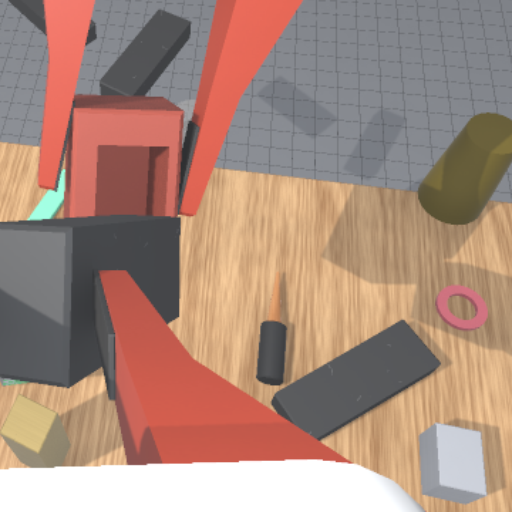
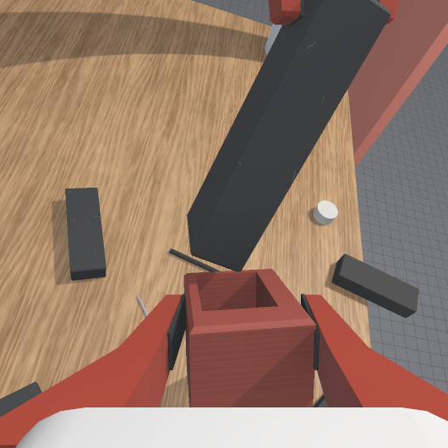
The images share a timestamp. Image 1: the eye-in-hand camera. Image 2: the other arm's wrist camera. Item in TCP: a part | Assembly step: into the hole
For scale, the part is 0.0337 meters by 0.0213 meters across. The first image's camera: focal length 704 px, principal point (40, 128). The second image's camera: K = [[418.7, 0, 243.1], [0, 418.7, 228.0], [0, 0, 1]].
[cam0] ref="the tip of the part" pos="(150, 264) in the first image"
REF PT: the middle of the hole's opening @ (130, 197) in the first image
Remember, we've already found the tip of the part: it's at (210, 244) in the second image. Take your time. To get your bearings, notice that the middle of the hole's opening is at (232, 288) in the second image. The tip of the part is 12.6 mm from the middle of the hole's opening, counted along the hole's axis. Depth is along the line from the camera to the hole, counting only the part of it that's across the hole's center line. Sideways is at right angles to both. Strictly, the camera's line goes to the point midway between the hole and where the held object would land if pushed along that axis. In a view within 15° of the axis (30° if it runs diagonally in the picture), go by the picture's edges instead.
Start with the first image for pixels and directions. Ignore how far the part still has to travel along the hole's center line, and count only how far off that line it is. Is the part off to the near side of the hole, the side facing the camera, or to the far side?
far

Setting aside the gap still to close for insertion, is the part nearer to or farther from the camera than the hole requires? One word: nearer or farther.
farther

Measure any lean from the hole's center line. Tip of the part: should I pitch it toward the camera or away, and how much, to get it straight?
Toward, 24.9°

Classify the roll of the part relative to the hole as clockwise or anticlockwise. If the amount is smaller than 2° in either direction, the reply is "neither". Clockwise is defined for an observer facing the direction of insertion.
anticlockwise

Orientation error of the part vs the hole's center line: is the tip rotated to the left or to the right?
right

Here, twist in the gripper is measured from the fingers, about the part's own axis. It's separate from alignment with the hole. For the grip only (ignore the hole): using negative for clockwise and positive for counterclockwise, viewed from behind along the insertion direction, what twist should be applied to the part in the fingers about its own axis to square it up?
3.6°
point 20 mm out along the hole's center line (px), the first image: (139, 213)
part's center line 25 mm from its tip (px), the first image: (129, 270)
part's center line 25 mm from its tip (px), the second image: (238, 193)
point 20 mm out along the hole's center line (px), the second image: (232, 237)
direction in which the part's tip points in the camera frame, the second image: [-0.46, 0.82, 0.34]
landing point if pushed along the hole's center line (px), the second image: (211, 272)
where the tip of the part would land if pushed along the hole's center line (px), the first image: (144, 251)
